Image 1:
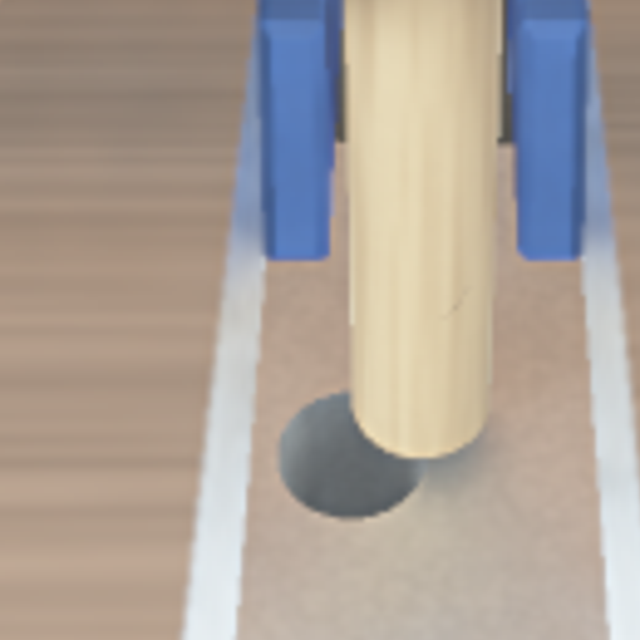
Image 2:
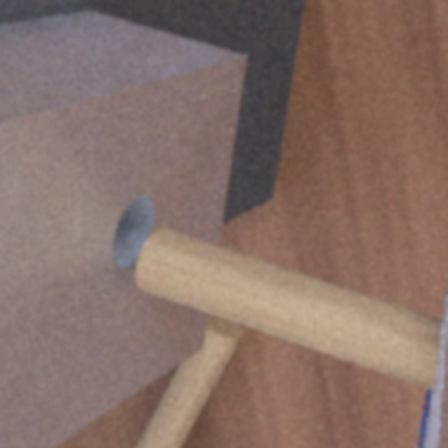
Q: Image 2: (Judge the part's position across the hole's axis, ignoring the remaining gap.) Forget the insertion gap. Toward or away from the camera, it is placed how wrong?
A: Too far away from the camera
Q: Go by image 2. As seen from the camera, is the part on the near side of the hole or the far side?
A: far
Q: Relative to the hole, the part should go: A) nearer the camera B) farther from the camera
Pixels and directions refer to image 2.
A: A
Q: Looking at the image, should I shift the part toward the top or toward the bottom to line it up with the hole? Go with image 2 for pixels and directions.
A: Shift it toward the top of the image.
